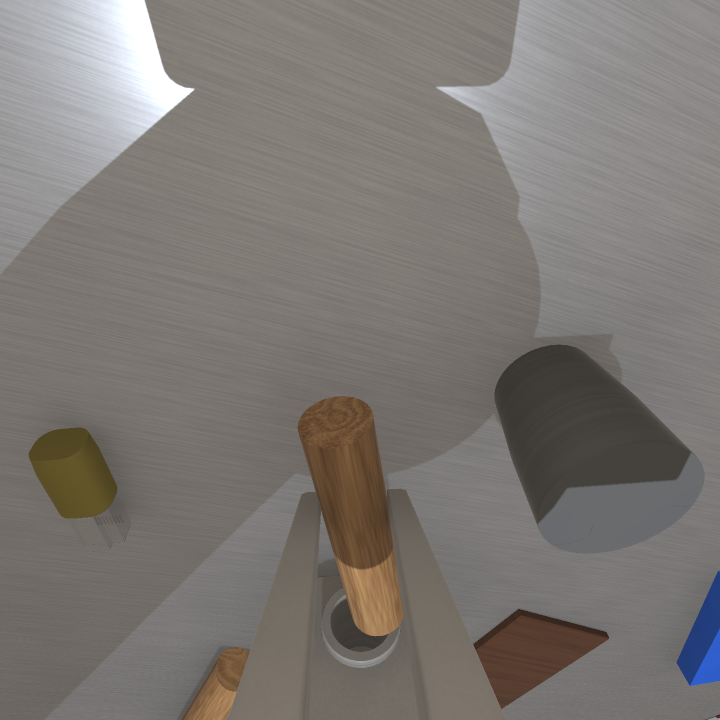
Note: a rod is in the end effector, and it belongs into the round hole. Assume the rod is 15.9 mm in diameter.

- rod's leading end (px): (378, 608)

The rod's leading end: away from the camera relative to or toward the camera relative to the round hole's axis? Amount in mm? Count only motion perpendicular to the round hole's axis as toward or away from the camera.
0.7 mm toward

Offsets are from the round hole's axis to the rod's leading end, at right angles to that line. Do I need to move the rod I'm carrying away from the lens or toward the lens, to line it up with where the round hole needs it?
I need to move it away from the lens.
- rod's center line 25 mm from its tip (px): (366, 559)
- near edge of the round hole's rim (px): (360, 651)

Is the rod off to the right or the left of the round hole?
It's off to the right.
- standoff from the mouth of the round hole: 8.0 mm
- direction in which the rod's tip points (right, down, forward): [0.14, 0.81, 0.57]

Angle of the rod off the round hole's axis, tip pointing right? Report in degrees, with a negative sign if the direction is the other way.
8

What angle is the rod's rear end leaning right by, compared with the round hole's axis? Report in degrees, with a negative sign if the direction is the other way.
-8
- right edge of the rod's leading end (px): (404, 606)
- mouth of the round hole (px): (360, 619)
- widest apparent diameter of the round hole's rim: 61 px
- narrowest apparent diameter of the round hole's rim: 61 px
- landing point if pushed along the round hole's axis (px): (377, 622)
